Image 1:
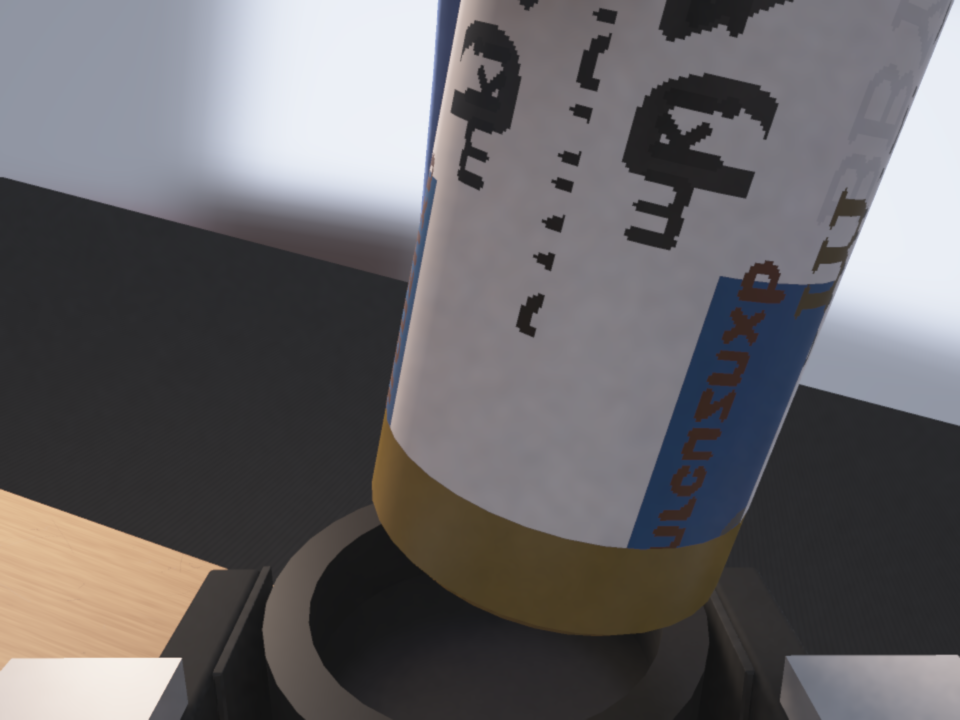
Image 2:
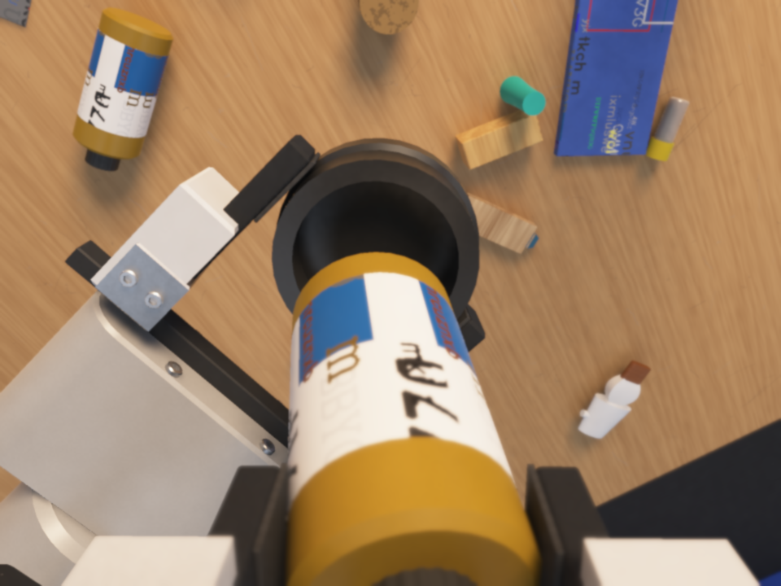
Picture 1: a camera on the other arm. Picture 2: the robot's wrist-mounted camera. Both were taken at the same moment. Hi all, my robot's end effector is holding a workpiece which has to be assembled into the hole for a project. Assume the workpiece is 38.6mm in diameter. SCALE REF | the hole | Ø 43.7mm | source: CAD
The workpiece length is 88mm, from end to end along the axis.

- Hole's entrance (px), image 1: [485, 597]
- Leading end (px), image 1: [541, 523]
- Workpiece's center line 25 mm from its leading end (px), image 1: [601, 316]
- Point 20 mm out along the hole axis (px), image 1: [488, 457]
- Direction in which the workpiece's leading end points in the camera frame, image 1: [-0.21, 0.90, 0.38]
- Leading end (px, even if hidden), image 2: [371, 318]
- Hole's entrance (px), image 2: [375, 263]
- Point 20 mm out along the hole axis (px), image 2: [372, 293]
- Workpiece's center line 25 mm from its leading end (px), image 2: [382, 383]
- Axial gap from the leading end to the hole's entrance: 15.2 mm
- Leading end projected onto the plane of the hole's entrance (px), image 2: [374, 294]
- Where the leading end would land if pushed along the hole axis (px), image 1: [536, 632]

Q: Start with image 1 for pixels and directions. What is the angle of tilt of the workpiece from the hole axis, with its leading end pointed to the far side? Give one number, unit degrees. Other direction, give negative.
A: 0

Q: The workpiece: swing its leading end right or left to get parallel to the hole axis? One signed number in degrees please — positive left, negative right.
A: -11

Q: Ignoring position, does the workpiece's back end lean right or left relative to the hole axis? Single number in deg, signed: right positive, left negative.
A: 11

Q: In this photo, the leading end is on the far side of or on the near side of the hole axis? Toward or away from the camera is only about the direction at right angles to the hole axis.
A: Near side

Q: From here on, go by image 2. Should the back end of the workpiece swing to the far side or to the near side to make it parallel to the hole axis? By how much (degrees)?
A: Near side, 8°

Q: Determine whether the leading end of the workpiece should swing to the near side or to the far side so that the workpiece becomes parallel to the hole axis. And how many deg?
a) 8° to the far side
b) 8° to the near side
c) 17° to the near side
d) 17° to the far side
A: a
